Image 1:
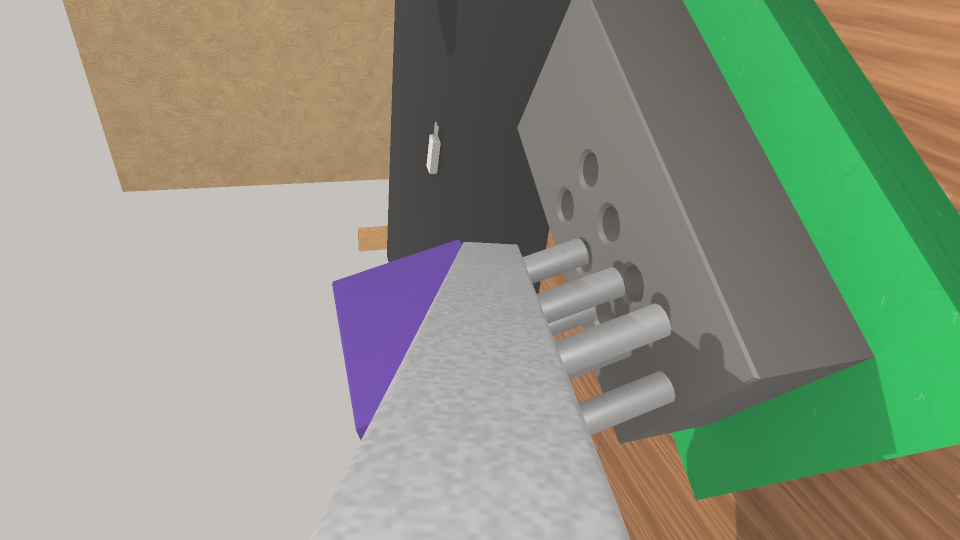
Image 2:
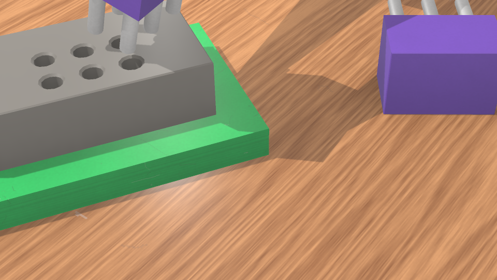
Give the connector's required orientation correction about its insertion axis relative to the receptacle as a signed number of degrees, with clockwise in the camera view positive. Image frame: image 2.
38°
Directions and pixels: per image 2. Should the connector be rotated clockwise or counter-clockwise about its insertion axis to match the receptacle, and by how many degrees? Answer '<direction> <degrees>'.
clockwise 38
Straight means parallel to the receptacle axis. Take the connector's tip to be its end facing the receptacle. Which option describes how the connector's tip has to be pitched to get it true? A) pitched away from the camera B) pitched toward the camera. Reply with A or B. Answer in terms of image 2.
B
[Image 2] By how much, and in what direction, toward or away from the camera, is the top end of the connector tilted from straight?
12° toward the camera
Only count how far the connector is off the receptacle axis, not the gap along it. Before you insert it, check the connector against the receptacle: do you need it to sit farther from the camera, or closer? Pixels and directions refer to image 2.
Closer
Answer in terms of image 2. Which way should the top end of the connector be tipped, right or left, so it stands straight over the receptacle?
It should be tipped left.
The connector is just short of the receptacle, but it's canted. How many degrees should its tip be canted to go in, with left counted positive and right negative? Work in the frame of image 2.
-10°
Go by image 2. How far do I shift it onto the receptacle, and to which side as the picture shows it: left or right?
16 mm to the left
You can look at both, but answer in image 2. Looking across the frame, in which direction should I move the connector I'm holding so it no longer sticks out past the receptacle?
To the left.
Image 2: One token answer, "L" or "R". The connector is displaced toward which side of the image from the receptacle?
R
